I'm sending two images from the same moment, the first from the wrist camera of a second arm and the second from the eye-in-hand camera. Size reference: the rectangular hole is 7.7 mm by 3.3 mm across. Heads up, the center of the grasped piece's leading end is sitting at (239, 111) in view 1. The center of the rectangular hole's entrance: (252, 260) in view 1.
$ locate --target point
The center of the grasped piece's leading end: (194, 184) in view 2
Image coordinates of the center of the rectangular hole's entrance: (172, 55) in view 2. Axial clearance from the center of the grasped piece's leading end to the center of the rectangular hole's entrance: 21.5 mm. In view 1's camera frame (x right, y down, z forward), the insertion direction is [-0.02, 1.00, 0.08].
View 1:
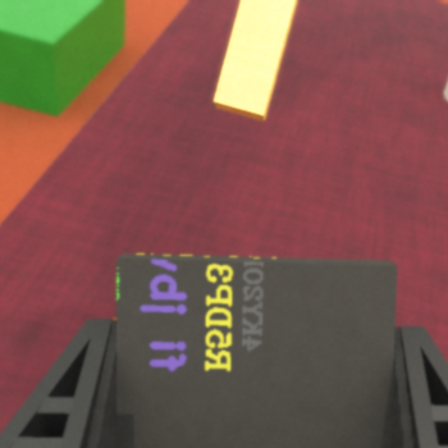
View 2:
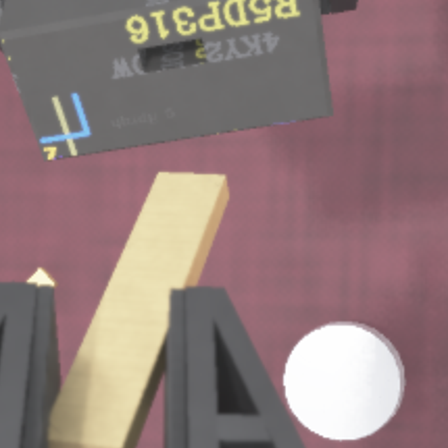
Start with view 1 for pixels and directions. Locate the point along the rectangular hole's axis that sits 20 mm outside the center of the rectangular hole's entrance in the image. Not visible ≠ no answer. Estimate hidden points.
(255, 116)
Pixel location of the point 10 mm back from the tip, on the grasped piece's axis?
(258, 42)
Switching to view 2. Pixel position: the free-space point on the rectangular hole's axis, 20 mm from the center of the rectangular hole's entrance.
(166, 158)
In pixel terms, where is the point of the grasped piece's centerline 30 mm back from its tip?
(103, 404)
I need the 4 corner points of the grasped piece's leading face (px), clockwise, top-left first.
(158, 172), (225, 175), (229, 196), (163, 193)
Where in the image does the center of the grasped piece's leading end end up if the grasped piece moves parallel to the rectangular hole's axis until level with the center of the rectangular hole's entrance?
(196, 72)
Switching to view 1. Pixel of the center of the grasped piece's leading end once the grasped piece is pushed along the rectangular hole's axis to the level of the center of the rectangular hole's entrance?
(236, 261)
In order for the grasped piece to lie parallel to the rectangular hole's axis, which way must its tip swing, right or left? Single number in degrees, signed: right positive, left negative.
15
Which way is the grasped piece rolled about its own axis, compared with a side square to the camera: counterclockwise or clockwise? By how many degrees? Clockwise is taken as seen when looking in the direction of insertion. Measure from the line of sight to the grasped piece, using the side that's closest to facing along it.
clockwise, 10°
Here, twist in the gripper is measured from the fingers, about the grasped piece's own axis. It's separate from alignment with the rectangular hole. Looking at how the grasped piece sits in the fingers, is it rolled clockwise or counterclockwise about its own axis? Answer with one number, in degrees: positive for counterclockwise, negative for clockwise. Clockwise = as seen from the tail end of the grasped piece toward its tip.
13
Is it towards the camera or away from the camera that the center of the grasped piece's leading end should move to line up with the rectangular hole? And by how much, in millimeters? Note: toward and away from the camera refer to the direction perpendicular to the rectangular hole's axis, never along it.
towards, 2.9 mm
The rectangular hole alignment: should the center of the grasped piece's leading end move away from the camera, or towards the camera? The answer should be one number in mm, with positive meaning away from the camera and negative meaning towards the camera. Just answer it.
-2.9
